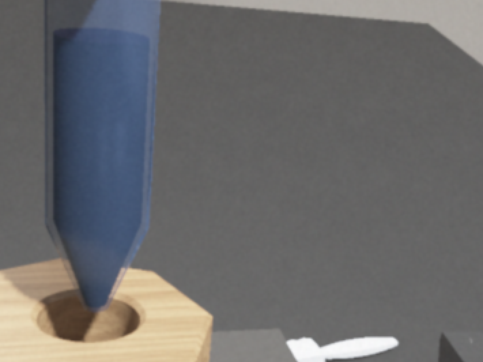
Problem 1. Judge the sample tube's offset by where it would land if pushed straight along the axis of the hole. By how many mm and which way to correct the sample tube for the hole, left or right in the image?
1.2 mm left

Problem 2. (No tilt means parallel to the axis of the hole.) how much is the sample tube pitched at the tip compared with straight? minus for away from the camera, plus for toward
+2°

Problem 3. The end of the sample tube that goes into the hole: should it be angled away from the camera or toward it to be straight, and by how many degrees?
Away from the camera, 2°
